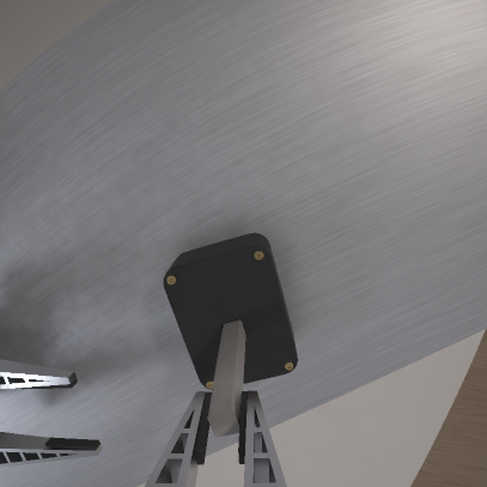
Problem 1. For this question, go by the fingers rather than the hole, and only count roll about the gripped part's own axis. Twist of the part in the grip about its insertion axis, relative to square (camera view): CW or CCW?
CCW
